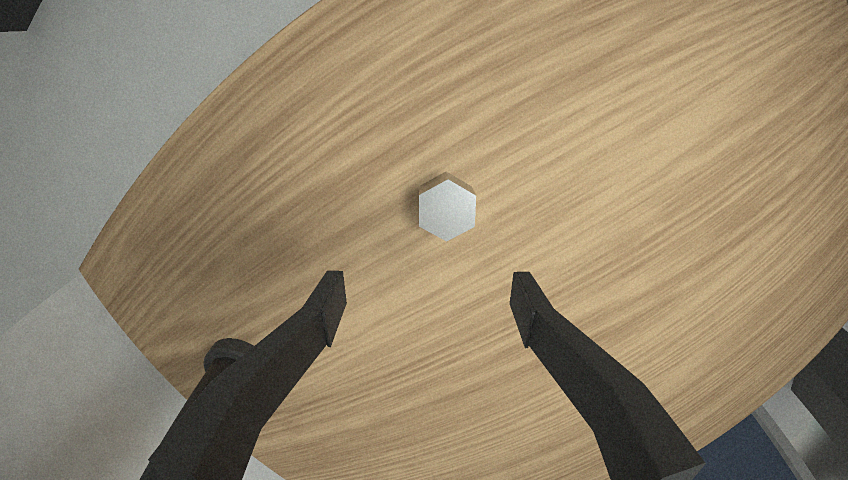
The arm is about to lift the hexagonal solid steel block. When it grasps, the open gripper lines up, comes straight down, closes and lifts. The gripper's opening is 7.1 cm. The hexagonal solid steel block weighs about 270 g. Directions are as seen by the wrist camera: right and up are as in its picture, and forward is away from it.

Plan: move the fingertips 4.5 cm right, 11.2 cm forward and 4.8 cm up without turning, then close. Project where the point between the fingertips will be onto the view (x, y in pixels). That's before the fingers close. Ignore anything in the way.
(486, 203)

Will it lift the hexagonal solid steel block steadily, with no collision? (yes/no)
no
